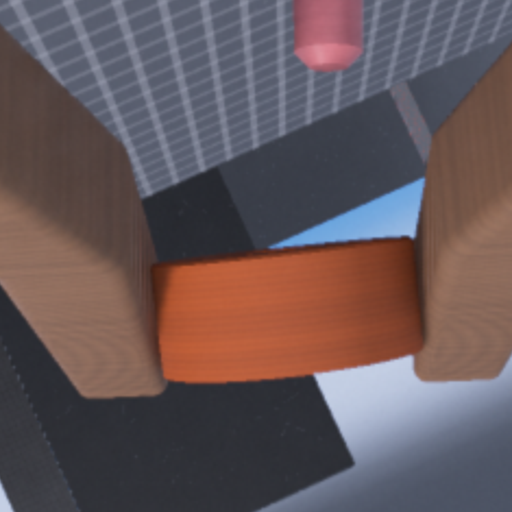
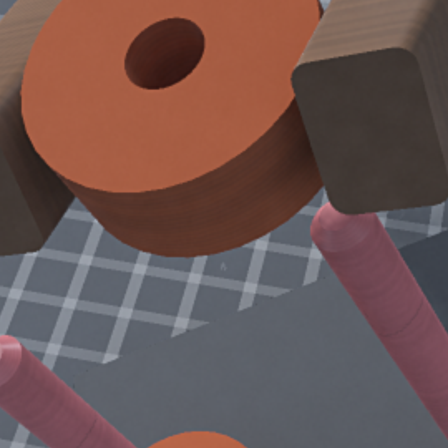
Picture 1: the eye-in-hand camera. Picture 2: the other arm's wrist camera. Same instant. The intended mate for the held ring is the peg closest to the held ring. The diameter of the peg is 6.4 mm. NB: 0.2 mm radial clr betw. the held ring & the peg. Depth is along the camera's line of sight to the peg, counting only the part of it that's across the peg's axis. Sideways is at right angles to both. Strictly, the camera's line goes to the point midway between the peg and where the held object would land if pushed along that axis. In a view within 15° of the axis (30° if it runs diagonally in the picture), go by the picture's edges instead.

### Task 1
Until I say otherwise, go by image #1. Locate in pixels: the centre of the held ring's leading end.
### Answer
(281, 249)

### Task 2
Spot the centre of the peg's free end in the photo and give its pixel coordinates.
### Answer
(328, 67)

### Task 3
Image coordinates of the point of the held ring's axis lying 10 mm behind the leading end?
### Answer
(292, 354)

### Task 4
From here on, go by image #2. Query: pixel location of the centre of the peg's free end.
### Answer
(336, 215)

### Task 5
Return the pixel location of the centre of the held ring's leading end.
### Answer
(212, 128)

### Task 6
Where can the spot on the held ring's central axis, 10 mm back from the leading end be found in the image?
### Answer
(167, 57)

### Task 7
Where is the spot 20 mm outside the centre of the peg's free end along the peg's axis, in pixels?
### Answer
(249, 77)

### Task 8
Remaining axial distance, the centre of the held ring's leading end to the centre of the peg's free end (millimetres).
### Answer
16.5 mm

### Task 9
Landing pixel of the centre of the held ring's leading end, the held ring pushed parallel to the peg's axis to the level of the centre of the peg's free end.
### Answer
(287, 235)

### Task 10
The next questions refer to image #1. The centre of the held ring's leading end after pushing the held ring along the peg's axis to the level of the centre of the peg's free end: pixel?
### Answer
(277, 71)

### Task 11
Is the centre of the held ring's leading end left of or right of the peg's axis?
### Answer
Left

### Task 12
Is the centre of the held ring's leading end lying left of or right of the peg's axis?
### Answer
Left

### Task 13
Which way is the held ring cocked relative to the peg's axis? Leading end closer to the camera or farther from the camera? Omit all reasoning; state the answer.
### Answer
Closer

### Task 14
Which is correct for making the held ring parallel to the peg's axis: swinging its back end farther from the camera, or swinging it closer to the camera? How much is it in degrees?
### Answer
Closer, 5 deg

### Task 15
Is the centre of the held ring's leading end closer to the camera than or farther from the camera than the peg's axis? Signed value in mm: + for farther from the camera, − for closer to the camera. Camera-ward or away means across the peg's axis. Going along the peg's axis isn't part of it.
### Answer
1.5

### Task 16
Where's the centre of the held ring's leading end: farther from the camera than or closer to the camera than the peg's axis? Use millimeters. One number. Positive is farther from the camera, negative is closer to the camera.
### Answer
1.5

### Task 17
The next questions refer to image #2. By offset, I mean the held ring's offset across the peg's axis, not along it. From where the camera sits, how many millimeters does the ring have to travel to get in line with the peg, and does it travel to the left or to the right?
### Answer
4.8 mm, to the right

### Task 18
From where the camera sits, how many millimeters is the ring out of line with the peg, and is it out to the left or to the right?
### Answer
4.8 mm, to the left
